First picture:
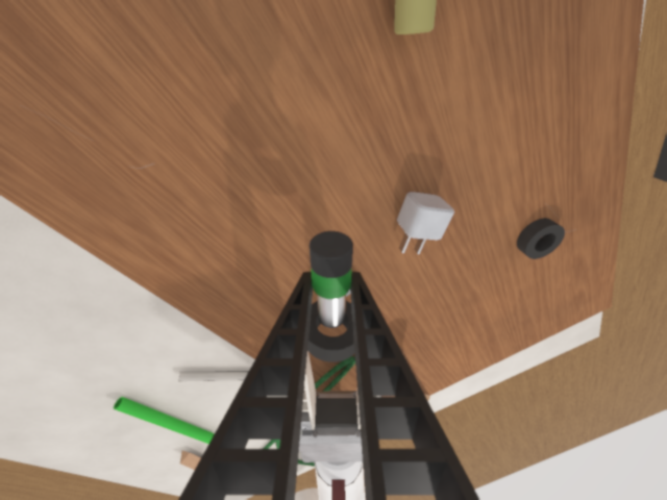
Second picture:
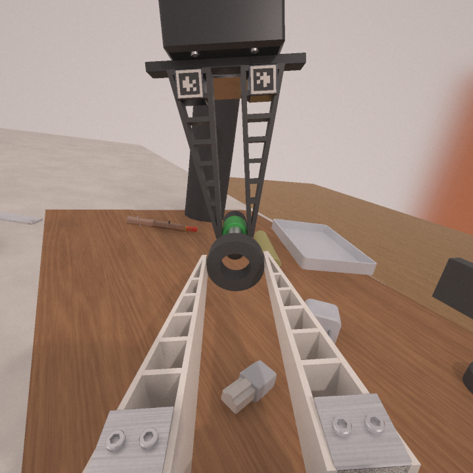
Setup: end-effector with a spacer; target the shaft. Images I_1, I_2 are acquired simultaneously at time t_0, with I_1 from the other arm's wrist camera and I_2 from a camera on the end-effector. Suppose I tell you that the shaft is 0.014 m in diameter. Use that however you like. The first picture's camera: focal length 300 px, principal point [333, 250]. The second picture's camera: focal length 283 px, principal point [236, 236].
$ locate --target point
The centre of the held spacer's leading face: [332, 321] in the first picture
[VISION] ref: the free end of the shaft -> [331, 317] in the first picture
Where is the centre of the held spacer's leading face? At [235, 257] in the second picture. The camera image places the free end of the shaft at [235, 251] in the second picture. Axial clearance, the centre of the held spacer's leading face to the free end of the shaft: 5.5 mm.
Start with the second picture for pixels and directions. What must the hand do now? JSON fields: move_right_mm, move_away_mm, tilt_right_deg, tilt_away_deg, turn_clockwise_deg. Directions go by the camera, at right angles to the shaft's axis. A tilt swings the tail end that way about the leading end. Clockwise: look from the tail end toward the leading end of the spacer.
{"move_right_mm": -0.5, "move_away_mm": -1.4, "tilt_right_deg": 2, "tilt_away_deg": 0, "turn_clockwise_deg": 0}

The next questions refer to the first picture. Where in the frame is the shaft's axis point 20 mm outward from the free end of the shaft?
[331, 338]

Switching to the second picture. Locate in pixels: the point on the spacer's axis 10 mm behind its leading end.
[235, 265]

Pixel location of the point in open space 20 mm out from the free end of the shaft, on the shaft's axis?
[235, 267]

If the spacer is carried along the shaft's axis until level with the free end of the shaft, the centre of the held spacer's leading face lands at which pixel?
[235, 253]

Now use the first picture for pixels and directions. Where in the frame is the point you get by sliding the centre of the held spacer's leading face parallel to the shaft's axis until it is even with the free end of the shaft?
[332, 315]
